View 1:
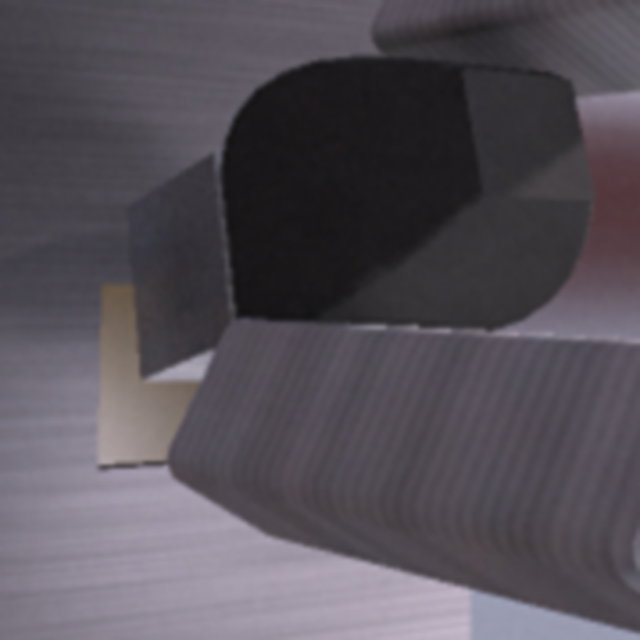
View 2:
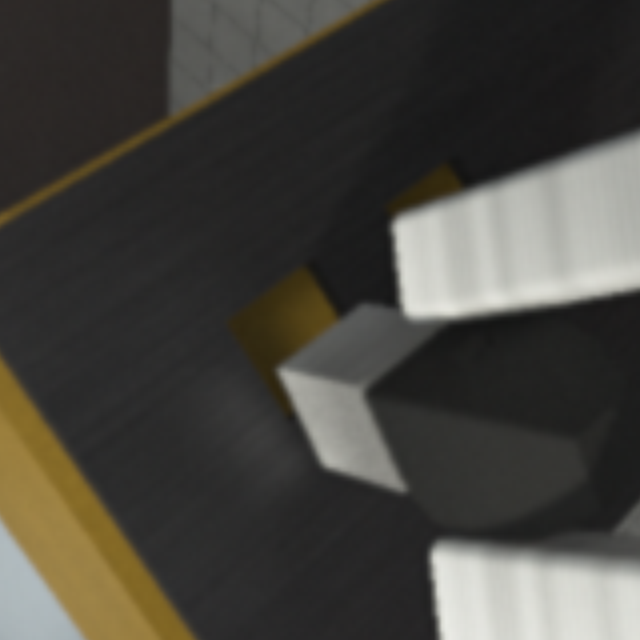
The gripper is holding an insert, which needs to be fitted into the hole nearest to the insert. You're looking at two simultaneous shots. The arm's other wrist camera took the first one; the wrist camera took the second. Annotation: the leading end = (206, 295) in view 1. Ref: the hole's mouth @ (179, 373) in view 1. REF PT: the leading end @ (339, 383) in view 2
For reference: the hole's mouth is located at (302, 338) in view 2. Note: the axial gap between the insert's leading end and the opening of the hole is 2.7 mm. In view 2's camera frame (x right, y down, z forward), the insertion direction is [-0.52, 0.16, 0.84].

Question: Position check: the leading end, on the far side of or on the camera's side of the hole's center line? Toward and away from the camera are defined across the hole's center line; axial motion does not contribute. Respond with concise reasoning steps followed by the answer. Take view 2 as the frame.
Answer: View 2: leading end at (339, 383), hole at (302, 338)
View 1: leading end at (206, 295), hole at (179, 373)
Let g be the gap along the axis, d the offset away from view 2's camera, and s the offset downward in view 2
s ≈ 4.8 mm
In view 2 it looks 2.7 mm out along the axis: 0.46 g + 0.89 d - 0.04 s = 2.7
In view 1 it looks 1.2 mm out along the axis: 0.48 g - 0.83 d + 0.29 s = 1.2
Solving: g = 2.8 mm, d = 1.8 mm
So: far side

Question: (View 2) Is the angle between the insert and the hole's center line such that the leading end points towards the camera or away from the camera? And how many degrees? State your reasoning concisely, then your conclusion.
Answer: Leading end at (339, 383)
30 mm back along its center line: (580, 439)
If it were straight, that would be at (538, 358)
The difference has a component of 36.0 px away from the camera
At about 10.46 px/mm, that's 36.0 / 10.46 = 3.4 mm
Its tail end leans asin(3.4 / 30) = 7° that way, so its leading end points towards the camera
So: towards, 7 deg

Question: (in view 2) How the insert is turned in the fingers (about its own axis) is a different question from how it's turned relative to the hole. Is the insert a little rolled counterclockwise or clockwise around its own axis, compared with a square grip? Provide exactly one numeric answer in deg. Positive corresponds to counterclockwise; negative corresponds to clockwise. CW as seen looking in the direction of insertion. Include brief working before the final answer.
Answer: Across its leading end, its midline runs from (318, 337) to (360, 427)
Square in the fingers, that would run from (340, 328) to (338, 437)
So it's rolled about 29° counterclockwise
So: 29

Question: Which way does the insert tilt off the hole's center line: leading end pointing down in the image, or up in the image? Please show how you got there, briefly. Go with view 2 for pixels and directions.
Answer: Leading end at (339, 383)
30 mm back along its center line: (580, 439)
If it were straight, that would be at (538, 358)
The difference has a component of 88.9 px down in the image
At about 13.63 px/mm, that's 88.9 / 13.63 = 6.5 mm
Its tail end leans asin(6.5 / 30) = 13° that way, so its leading end points up in the image
So: up

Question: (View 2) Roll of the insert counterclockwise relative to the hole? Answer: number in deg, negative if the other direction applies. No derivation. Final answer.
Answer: -1

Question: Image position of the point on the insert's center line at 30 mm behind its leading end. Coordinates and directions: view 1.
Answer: (486, 156)

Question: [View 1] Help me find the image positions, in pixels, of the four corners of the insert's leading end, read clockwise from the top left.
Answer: (127, 213), (266, 218), (284, 375), (140, 378)

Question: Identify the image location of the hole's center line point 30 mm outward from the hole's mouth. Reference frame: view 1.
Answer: (464, 406)

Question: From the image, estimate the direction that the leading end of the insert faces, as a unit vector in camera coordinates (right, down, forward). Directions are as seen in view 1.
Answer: [-0.50, 0.39, 0.77]

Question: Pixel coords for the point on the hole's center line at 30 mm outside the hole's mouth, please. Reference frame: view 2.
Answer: (485, 301)

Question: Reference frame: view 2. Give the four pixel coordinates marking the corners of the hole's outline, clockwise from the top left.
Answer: (225, 321), (313, 257), (373, 354), (290, 422)

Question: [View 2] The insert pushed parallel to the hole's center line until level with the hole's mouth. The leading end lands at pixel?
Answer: (326, 384)

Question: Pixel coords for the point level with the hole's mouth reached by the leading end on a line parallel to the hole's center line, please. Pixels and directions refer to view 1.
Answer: (186, 294)

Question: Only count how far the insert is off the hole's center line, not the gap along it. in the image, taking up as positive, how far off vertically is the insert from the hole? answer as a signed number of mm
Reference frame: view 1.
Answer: +5.1 mm

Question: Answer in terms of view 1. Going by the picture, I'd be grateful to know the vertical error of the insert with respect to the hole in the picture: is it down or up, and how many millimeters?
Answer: Up, 5.1 mm
